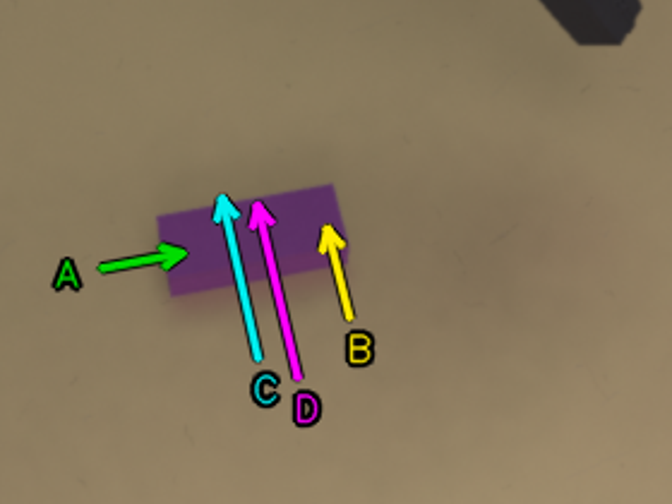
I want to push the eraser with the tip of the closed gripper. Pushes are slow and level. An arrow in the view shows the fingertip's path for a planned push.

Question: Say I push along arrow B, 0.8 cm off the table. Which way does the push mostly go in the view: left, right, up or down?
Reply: up

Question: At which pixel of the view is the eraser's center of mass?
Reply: [252, 240]

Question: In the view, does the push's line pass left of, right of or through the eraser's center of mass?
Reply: Right of it

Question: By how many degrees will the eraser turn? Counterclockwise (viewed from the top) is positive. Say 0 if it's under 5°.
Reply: 36
